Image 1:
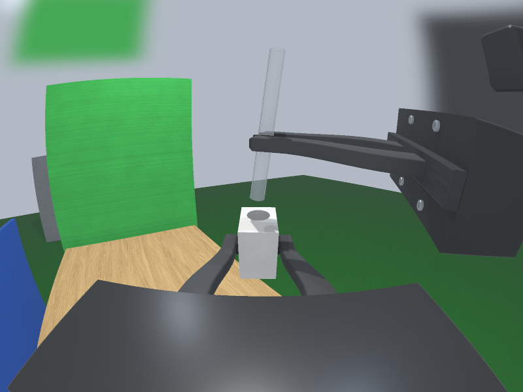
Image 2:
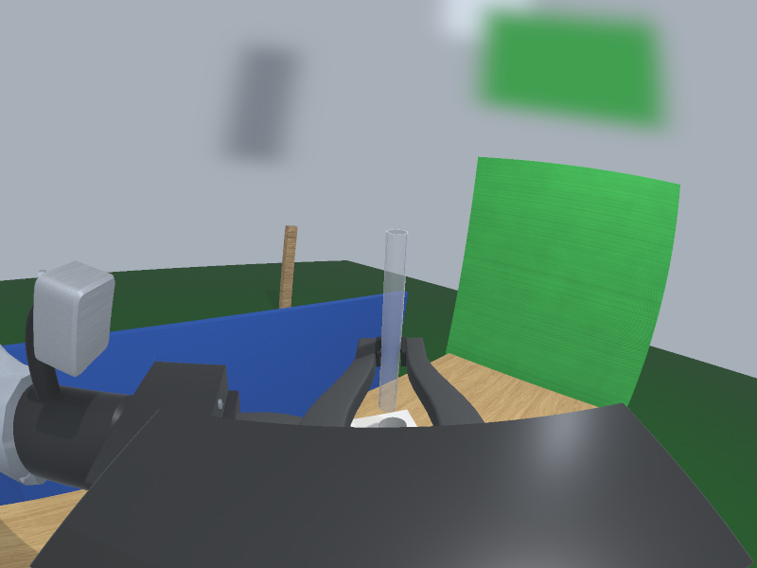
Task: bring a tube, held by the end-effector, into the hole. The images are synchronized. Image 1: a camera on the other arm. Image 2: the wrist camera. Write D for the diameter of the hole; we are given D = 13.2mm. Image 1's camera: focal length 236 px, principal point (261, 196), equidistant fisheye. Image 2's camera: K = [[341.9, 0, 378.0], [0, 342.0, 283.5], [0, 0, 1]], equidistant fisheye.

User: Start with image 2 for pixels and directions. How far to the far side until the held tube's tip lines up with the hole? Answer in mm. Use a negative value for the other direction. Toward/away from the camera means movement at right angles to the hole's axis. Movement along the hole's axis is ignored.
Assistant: -0.1
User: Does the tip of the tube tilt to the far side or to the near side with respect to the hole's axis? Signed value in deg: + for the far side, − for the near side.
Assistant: +6
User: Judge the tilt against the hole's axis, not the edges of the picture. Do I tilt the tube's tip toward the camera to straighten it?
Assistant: Yes.
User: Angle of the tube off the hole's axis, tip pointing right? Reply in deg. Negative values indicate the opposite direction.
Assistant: -3
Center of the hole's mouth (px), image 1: (258, 215)
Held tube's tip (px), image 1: (257, 198)
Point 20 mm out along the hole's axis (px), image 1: (258, 182)
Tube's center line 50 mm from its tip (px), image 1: (269, 104)
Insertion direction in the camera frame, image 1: [-0.01, 0.92, 0.39]
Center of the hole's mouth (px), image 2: (392, 425)
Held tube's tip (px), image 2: (387, 406)
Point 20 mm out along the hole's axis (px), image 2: (392, 390)
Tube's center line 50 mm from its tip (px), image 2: (393, 306)
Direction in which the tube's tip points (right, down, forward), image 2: [-0.03, 0.93, 0.37]
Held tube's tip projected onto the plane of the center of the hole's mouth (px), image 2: (387, 425)
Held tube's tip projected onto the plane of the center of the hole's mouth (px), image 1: (257, 216)
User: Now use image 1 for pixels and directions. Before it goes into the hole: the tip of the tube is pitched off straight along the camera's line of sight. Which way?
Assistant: Toward the lens
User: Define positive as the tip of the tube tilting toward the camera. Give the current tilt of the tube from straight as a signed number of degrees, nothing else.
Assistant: 2
